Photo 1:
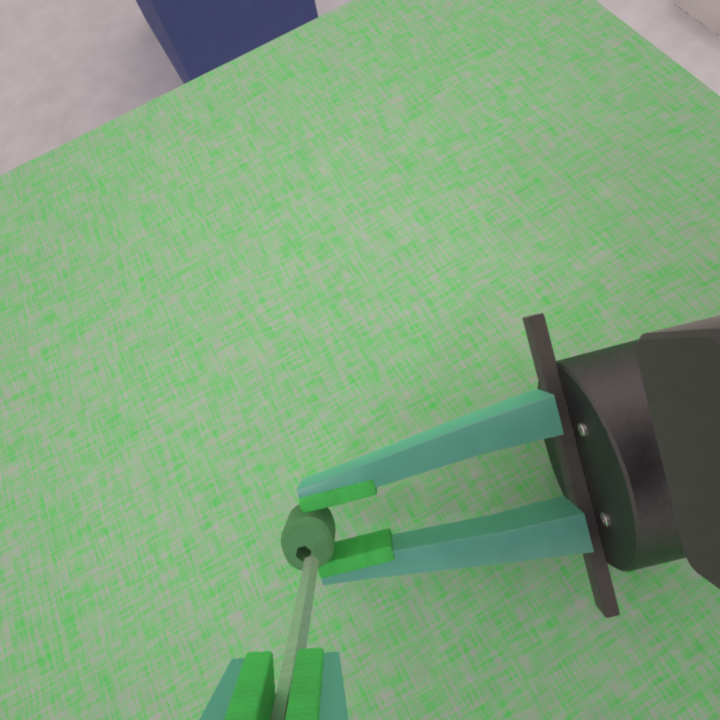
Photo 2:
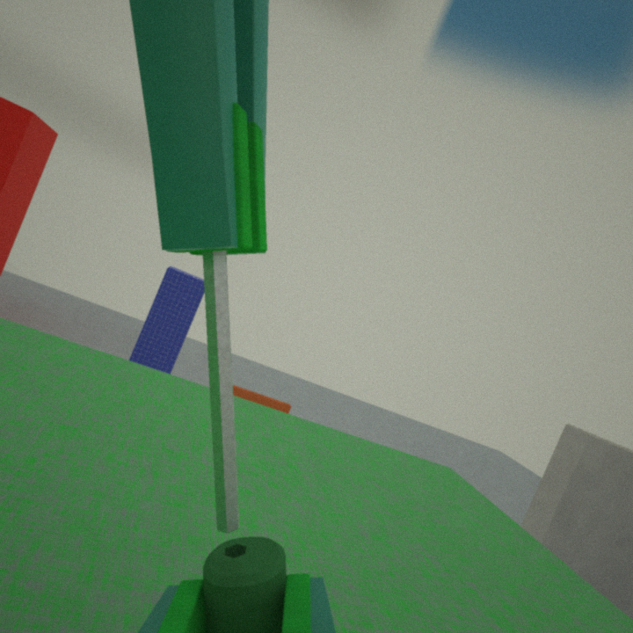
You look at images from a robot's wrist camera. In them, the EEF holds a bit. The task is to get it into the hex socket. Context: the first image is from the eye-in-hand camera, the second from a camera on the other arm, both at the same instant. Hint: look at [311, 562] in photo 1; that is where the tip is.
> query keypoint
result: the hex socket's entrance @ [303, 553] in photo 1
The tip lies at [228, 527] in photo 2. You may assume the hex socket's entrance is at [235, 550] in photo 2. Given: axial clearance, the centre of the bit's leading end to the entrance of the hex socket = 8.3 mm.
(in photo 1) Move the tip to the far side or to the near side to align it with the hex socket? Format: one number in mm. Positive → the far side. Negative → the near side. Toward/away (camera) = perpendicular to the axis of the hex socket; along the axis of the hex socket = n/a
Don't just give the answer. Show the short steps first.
Photo 1: tip at [311, 562], hex socket at [303, 553]
Photo 2: tip at [228, 527], hex socket at [235, 550]
Let g be the gap along the axis, d the offset away from photo 1's camera, and s the offset to the right in photo 1
s ≈ 3.5 mm
In photo 1 it looks 2.4 mm out along the axis: 0.41 g + 0.91 d - 0.02 s = 2.4
In photo 2 it looks 5.4 mm out along the axis: 0.86 g + 0.32 d - 0.4 s = 5.4
Solving: g = 8.3 mm, d = -1.0 mm
=> 1.0

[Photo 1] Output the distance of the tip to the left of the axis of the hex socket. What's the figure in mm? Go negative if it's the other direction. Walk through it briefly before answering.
Tip at [311, 562], hex socket at [303, 553]
Gap along the axis ≈ 8.3 mm
Pushed straight in, it lands at [313, 552]
Its miss has a component of 9.2 px right
Scale that way ≈ 2.66 px/mm
Offset = 9.2 / 2.66 = 3.5 mm
=> -3.5

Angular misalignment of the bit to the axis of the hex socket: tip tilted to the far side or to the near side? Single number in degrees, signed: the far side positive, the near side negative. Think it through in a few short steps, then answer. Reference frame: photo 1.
Tip at [311, 562]
50 mm back along its center line: [296, 646]
If it were straight, that would be at [294, 648]
The difference has a component of 2.3 px to the near side
At about 3.77 px/mm, that's 2.3 / 3.77 = 0.6 mm
Its back end leans asin(0.6 / 50) = 1° that way, so its tip points to the far side
=> 1
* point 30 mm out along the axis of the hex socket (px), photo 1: [293, 594]
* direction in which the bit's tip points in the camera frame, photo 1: [-0.02, -0.03, 1.00]
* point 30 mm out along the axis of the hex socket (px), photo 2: [229, 436]
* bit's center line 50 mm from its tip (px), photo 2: [218, 326]
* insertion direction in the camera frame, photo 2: [0.04, 1.00, 0.06]
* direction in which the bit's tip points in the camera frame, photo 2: [0.03, 1.00, 0.08]
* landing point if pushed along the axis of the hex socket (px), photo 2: [230, 559]

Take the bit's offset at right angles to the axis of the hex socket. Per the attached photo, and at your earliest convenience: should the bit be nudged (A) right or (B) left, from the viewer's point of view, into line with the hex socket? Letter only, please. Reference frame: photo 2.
A

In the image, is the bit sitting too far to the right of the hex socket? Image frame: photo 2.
No
